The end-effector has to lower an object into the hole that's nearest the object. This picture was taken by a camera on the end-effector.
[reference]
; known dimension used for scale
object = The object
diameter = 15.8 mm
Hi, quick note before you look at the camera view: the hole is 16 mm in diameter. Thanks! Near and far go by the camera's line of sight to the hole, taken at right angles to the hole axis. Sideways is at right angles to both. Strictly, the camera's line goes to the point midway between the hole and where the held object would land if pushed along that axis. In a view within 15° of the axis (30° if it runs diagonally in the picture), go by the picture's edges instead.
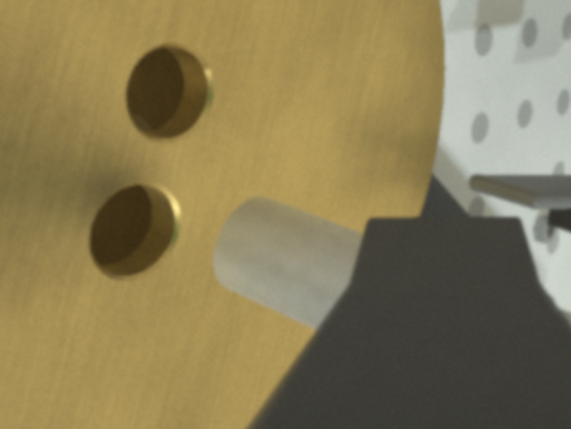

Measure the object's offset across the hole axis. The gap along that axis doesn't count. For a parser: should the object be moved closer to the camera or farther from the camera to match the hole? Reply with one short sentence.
It should be moved closer to the camera.

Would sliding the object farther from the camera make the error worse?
Yes

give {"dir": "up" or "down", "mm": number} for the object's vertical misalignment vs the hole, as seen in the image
{"dir": "up", "mm": 5.0}

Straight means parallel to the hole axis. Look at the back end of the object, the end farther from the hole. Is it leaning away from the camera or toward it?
Away

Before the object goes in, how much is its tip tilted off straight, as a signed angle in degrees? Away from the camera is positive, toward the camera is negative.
-8.6°
